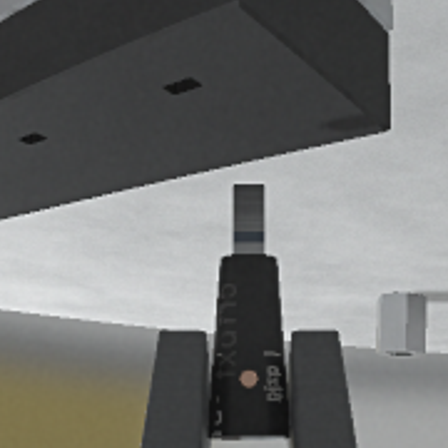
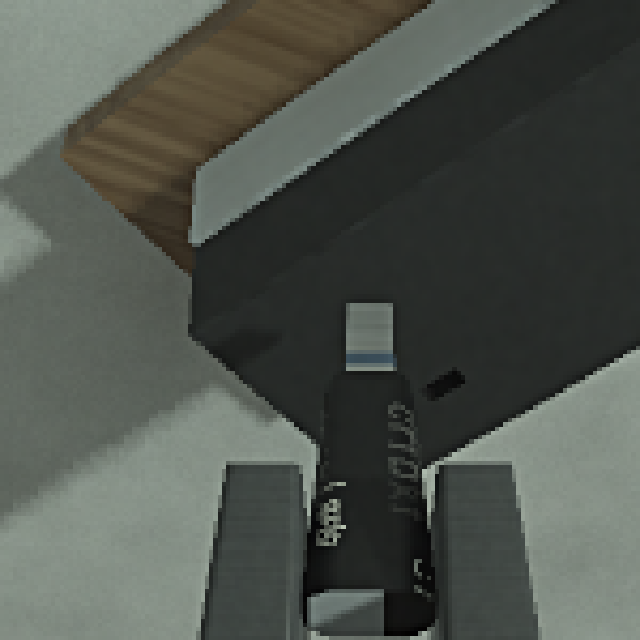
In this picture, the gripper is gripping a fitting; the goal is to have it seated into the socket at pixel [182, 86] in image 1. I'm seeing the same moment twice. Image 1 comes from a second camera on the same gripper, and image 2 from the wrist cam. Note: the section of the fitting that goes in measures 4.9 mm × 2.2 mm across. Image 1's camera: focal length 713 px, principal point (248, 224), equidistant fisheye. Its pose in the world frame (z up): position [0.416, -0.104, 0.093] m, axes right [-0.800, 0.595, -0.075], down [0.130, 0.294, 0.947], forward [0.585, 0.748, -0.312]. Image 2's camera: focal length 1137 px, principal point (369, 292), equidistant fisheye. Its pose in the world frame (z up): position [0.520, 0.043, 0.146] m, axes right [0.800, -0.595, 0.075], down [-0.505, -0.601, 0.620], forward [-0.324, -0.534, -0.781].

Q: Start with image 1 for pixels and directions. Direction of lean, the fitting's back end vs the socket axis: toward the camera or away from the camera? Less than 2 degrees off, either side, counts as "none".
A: Toward

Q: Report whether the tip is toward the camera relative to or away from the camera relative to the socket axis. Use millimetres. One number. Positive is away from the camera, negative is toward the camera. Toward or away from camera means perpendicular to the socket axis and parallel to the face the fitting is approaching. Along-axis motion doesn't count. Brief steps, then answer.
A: Image 1: tip at (248, 187), socket at (182, 86)
Image 2: tip at (369, 310), socket at (443, 385)
Let g be the gap along the axis, d the offset away from image 1's camera, and s the offset to the right in image 1
s ≈ 11.1 mm
In image 1 it looks 14.1 mm out along the axis: 0.88 g + 0.48 d - 0.03 s = 14.1
In image 2 it looks -9.3 mm out along the axis: 0.69 g - 0.7 d - 0.18 s = -9.3
Solving: g = 7.0 mm, d = 17.3 mm
Answer: +17.3
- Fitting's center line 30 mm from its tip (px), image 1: (248, 381)
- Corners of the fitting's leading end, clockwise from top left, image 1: (232, 184), (264, 184), (264, 190), (233, 190)
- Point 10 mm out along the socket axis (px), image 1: (173, 153)
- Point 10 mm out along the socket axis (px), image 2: (453, 444)
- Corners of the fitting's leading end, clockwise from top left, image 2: (346, 302), (392, 302), (392, 318), (346, 318)
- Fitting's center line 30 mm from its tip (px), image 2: (369, 537)
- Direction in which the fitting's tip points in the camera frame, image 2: [0.00, -0.65, 0.76]
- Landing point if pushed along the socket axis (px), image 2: (364, 270)
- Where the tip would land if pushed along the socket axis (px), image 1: (252, 146)

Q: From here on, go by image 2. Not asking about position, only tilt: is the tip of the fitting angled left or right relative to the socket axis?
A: Right

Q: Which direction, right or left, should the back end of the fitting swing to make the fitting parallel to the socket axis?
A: Right

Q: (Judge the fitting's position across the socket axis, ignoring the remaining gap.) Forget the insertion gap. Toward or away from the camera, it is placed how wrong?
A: Too much toward the camera
